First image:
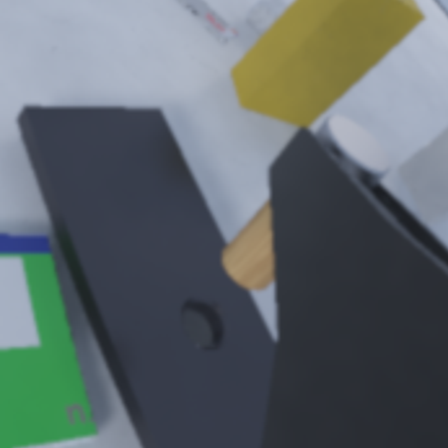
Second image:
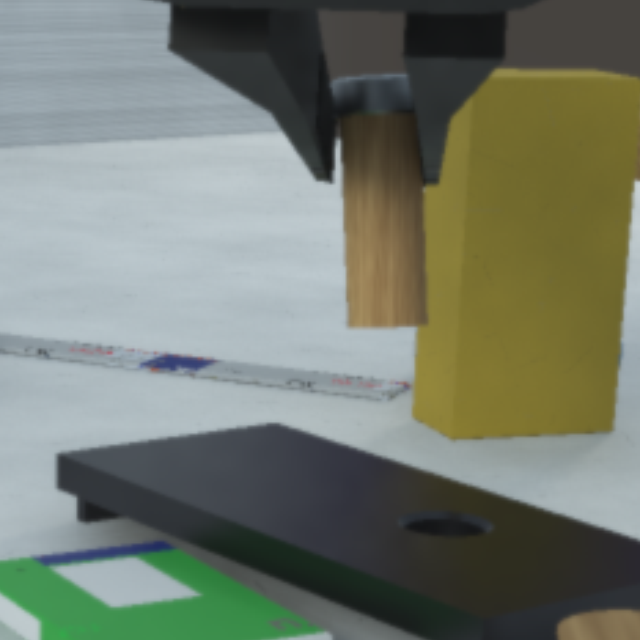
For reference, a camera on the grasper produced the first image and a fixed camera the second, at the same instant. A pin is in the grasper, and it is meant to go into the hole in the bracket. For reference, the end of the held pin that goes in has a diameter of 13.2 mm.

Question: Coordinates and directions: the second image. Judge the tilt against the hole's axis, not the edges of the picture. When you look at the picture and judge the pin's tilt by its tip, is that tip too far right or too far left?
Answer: The tip is too far right.

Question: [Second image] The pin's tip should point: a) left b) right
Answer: a

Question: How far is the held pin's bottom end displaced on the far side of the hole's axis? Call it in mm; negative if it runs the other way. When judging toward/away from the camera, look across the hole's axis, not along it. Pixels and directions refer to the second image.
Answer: -6

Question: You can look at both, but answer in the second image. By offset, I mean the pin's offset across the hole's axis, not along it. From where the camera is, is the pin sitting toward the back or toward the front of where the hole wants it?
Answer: front

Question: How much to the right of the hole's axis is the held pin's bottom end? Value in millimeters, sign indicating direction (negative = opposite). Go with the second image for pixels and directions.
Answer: -11

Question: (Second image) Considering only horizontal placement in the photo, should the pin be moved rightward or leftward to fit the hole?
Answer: It should be moved rightward.

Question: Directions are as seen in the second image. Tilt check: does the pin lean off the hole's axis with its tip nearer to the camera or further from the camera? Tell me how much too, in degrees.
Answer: 8° nearer
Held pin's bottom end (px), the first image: (247, 266)
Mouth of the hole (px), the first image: (205, 322)
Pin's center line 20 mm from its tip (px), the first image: (300, 209)
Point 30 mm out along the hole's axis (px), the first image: (275, 277)
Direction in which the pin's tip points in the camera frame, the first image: [-0.49, 0.72, 0.48]
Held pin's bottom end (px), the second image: (387, 326)
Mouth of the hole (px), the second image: (445, 523)
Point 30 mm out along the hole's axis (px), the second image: (455, 350)
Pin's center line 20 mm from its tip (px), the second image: (383, 202)
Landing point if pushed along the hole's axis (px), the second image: (377, 529)
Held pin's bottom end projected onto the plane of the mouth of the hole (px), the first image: (166, 322)
